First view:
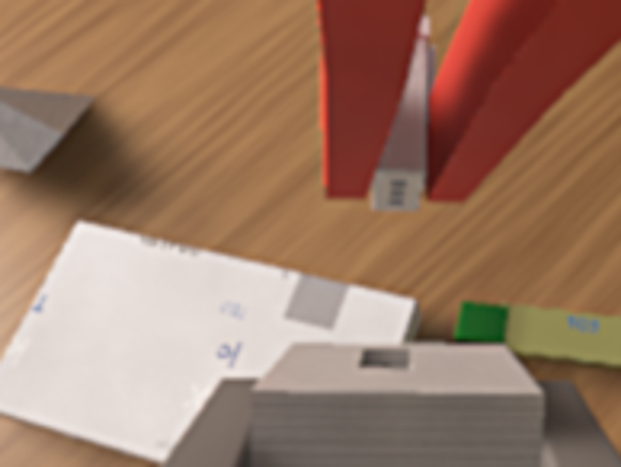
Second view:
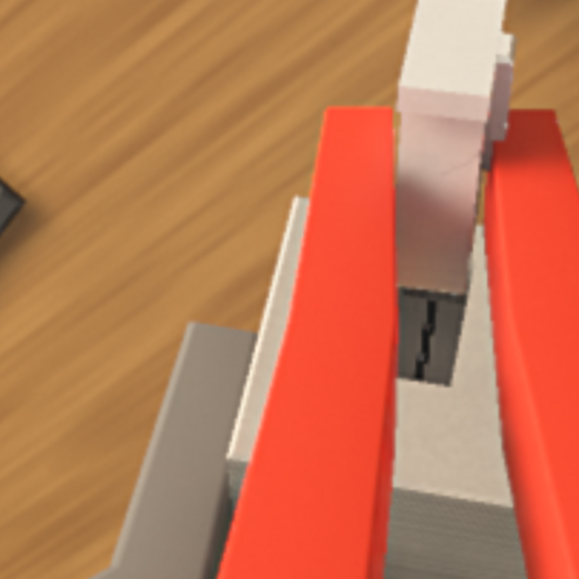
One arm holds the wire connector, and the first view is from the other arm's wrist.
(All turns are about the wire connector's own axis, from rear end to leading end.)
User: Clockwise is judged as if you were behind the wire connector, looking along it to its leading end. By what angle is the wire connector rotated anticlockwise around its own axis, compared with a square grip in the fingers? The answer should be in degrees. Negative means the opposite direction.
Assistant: -7.8
